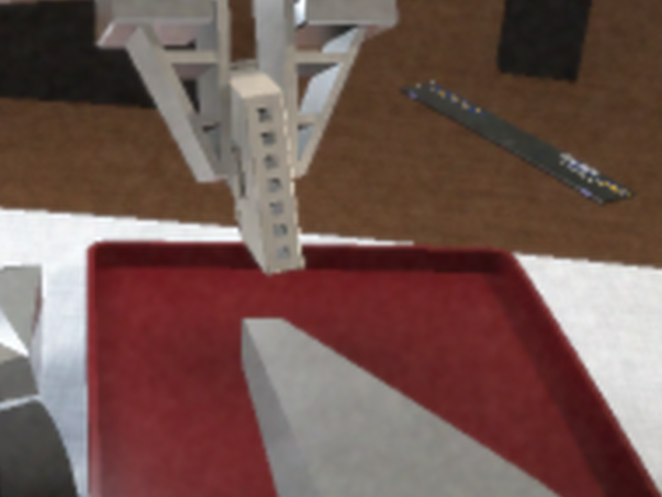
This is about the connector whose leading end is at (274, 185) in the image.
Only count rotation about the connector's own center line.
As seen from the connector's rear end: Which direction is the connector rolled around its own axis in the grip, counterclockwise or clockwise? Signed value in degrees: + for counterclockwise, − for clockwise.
-11

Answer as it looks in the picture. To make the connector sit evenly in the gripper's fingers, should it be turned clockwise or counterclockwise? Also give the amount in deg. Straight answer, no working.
11° clockwise

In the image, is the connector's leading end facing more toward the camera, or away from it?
Toward

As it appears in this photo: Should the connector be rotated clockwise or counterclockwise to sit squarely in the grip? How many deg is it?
11° clockwise
